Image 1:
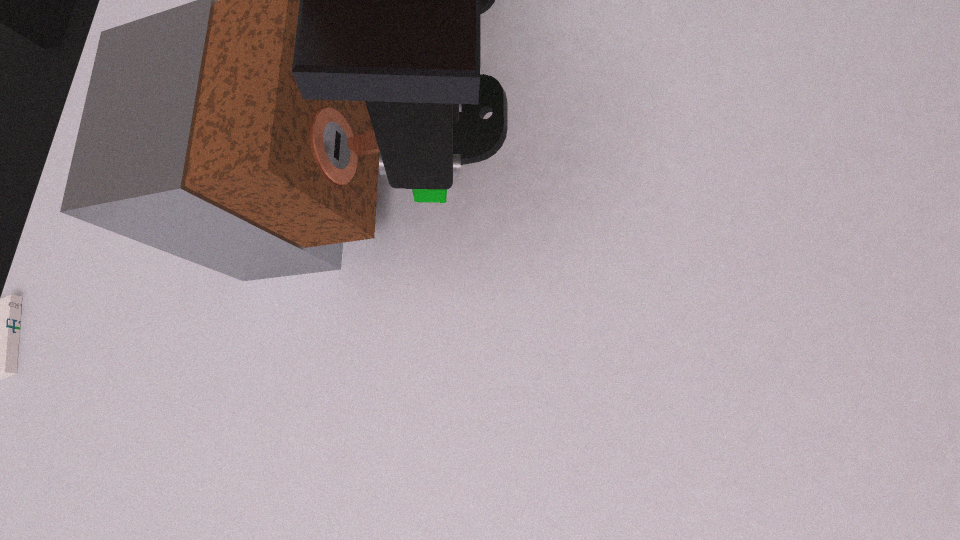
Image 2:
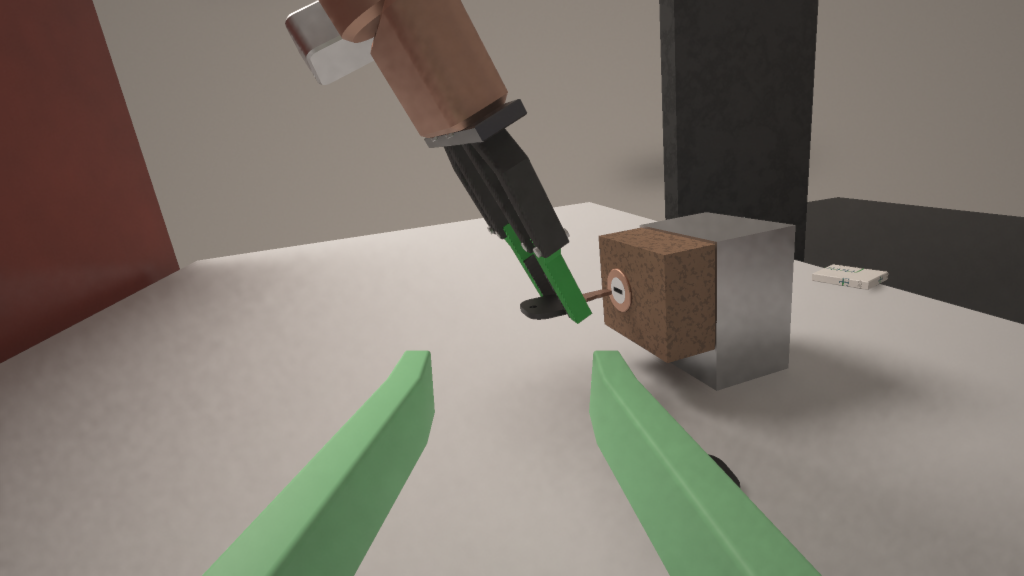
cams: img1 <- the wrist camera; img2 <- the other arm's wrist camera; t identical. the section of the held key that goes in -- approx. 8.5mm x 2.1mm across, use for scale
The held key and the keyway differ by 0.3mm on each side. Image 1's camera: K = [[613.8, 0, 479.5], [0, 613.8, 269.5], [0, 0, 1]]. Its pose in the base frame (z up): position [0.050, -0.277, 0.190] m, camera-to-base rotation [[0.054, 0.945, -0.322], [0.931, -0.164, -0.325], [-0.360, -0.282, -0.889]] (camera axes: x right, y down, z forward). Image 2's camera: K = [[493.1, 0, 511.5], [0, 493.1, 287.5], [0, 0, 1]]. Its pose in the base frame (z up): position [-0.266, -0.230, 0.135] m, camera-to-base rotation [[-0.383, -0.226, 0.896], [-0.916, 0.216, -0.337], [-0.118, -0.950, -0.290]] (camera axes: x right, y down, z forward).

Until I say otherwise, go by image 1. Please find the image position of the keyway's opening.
(337, 145)
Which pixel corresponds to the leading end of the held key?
(349, 143)
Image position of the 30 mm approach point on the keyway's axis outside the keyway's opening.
(425, 127)
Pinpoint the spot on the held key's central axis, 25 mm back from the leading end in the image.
(423, 128)
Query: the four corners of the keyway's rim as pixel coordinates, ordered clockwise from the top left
(335, 130), (340, 134), (338, 161), (333, 157)
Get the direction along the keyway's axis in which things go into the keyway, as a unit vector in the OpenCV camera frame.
[-0.93, 0.10, 0.35]
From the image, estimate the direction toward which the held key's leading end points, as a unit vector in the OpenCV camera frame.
[-0.93, 0.10, 0.35]
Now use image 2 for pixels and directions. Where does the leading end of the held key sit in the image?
(610, 292)
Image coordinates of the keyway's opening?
(618, 290)
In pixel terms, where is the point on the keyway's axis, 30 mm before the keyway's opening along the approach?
(567, 302)
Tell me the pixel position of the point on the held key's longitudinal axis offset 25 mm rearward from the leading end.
(568, 301)
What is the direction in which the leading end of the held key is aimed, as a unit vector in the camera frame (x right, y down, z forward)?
[0.94, -0.20, 0.28]
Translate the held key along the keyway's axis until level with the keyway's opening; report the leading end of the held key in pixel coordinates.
(617, 290)
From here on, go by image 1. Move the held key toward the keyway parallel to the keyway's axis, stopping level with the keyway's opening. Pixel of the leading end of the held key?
(337, 146)
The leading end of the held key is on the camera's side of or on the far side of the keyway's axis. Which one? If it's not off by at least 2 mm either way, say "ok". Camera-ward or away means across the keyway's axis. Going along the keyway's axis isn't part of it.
ok
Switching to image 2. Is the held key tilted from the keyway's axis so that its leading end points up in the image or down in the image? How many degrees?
0°
